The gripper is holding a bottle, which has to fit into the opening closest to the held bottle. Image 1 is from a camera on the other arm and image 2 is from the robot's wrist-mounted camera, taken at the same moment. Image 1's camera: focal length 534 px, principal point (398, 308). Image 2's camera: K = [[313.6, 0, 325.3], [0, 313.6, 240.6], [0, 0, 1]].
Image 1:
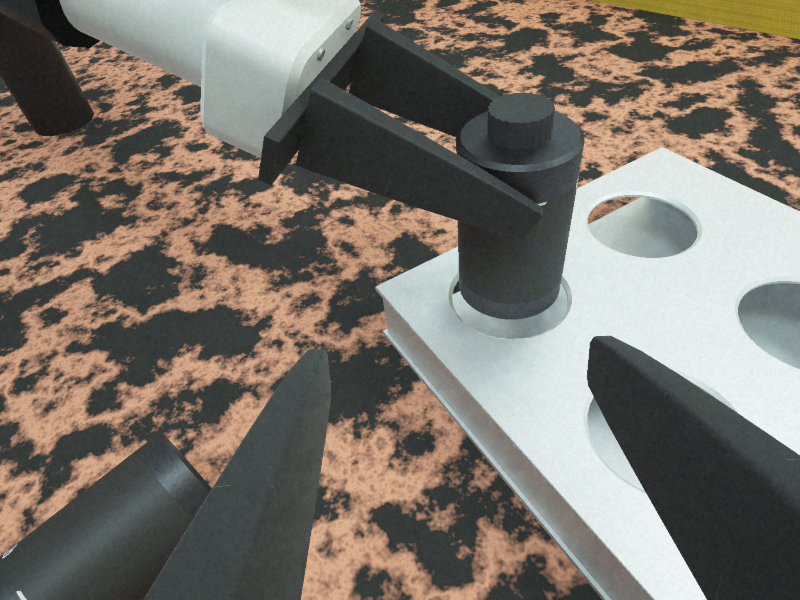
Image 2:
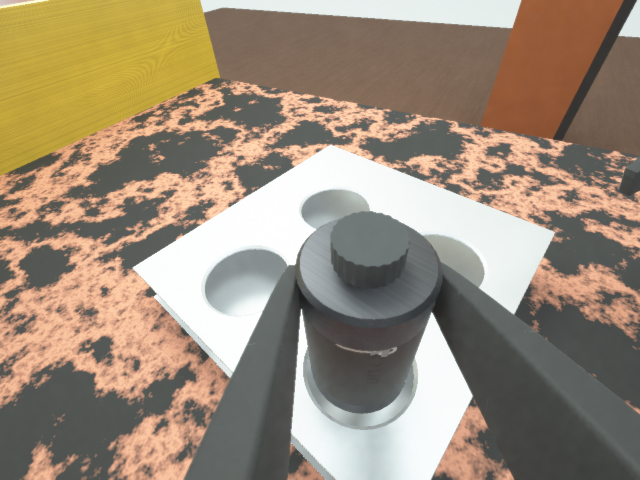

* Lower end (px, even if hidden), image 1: (508, 285)
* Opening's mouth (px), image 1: (509, 293)
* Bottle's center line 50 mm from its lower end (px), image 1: (513, 213)
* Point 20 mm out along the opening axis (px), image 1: (511, 267)
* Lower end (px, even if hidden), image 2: (358, 363)
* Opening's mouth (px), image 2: (359, 365)
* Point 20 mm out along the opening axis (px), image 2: (361, 350)
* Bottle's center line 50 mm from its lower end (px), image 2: (362, 318)
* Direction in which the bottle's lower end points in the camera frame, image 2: [0.04, 0.70, 0.71]
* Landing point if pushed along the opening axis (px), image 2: (358, 366)
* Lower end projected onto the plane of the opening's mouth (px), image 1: (507, 292)
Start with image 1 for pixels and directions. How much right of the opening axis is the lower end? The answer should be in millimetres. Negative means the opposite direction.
-0.7
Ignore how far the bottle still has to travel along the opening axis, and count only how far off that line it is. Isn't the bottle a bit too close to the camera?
No
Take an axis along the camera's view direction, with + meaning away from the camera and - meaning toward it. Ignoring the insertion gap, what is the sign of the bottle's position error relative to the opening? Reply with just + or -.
+
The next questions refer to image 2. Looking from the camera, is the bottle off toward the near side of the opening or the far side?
Near side
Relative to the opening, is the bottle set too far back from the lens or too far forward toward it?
Too far forward toward the lens, 1.0 mm.
